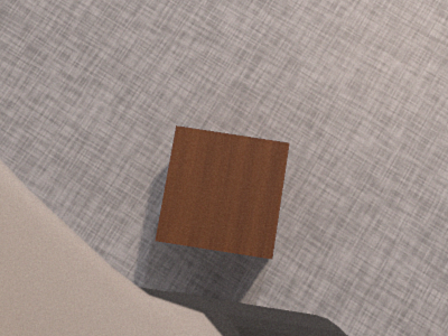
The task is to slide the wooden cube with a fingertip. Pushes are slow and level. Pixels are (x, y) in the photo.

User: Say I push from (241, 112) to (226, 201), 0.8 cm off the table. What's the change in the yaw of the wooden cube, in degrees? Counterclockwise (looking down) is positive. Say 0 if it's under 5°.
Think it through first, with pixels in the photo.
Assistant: In the photo, it goes mostly down.
The center of mass is at (226, 195).
The push's line passes through the center of mass.
Pushing down, through the center of mass, slides it with almost no turn.
Answer: 0
